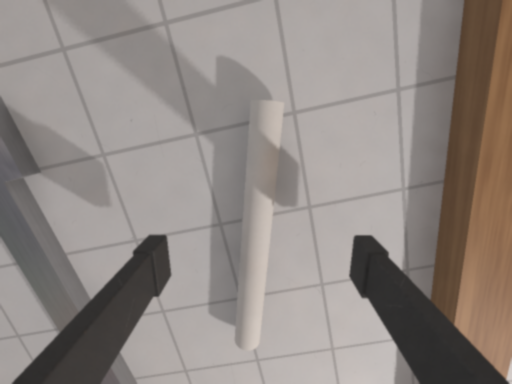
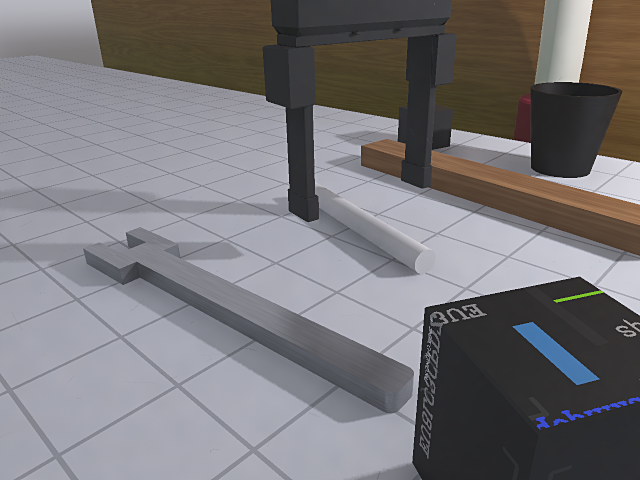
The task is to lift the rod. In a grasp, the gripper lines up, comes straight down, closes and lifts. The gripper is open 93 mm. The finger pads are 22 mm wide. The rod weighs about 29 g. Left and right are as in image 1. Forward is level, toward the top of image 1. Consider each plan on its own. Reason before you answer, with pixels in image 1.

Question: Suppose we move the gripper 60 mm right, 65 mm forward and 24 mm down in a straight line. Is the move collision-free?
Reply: Path of the gripper's tip: [259, 256] to [373, 124]
Height above the table: 26 mm to 2 mm
After 59 mm, a finger hits the rod at [245, 190].
Answer: No

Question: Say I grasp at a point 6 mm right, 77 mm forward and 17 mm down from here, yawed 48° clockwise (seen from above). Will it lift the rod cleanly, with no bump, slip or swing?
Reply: Open fingertips: [206, 19] and [331, 169]
Their height above the table: 10 mm
Way in: clear.
The fingers overlap it by 7 mm from their tips.
They meet a corner or a slope.
That's too steep for friction to hold.
Answer: No.

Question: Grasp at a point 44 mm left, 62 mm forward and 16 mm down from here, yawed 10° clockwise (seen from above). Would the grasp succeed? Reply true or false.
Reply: Open fingertips: [82, 114] and [264, 147]
Their height above the table: 11 mm
Way in: a finger hits the rod at [264, 165].
Answer: false

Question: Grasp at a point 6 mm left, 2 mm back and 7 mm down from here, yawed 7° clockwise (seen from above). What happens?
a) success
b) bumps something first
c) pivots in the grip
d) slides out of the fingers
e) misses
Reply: Open fingertips: [162, 242] and [332, 261]
Their height above the table: 19 mm
Way in: clear.
Between the pads: nothing. They close 2 mm short of it.
Answer: e

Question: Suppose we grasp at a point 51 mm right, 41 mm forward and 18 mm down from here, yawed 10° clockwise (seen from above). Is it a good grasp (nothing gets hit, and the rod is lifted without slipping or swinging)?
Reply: Open fingertips: [271, 156] and [439, 186]
Their height above the table: 8 mm
Way in: a finger hits the bar at [472, 202].
Answer: No.

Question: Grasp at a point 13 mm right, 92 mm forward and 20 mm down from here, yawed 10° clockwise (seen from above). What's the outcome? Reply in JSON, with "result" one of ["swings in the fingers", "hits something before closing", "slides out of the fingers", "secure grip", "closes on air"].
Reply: Open fingertips: [192, 50] and [380, 84]
Their height above the table: 7 mm
Way in: clear.
Between the pads: nothing. They close 6 mm to the side of it.
Answer: {"result": "closes on air"}

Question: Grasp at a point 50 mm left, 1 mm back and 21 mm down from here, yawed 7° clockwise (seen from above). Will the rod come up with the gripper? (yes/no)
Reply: Open fingertips: [98, 229] and [253, 247]
Their height above the table: 5 mm
Way in: a finger hits the rod at [256, 238].
Answer: no
